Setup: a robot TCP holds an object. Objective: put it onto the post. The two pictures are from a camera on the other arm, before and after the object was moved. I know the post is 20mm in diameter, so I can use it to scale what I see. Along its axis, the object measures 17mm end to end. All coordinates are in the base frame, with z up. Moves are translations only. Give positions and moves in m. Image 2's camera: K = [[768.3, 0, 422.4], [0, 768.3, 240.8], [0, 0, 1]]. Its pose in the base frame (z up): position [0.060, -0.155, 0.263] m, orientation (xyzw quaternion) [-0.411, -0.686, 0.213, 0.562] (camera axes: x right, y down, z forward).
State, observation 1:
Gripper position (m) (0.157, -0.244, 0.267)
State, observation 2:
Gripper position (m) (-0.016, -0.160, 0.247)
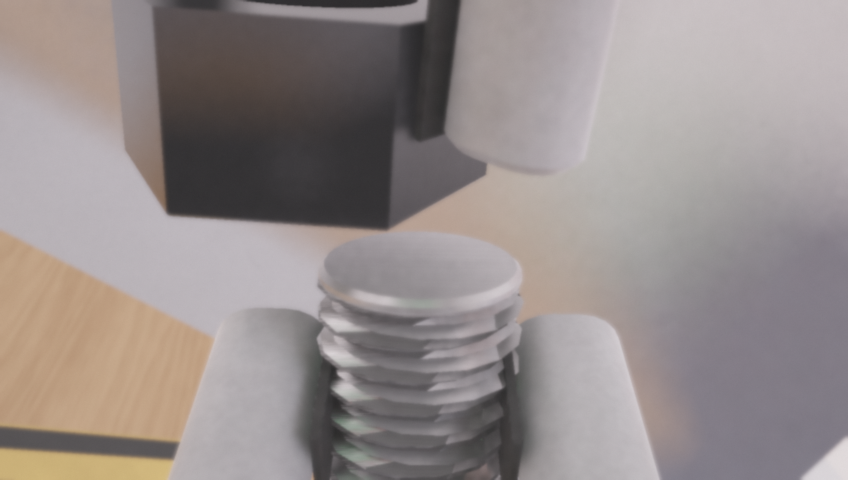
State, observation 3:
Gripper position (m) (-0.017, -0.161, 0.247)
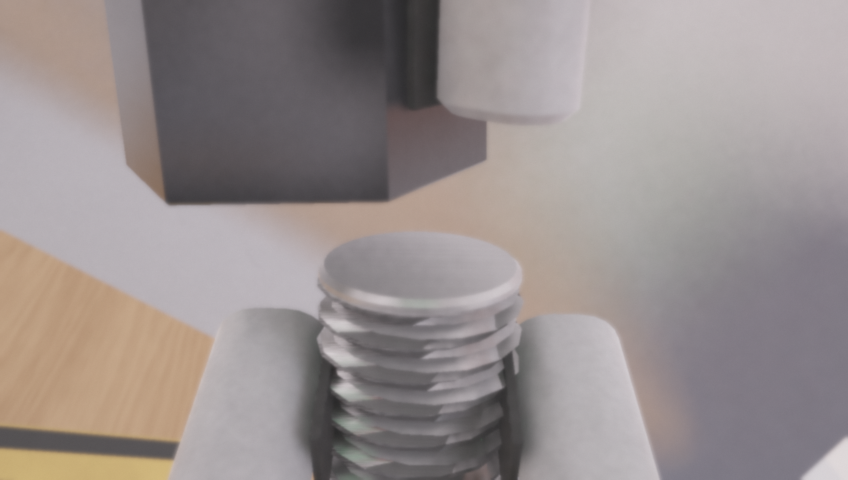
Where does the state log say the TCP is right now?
(-0.017, -0.161, 0.247)
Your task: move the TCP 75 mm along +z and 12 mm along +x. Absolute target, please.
(-0.005, -0.161, 0.322)
